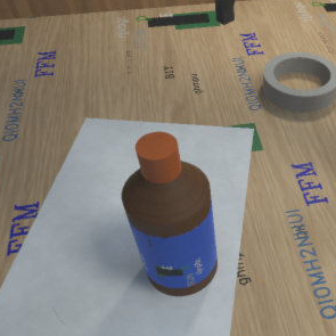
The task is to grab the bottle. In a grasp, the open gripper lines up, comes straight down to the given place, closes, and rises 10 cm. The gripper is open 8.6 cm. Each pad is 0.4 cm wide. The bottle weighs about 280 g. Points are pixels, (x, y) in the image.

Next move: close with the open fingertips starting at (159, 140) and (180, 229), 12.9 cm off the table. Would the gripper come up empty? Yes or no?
No
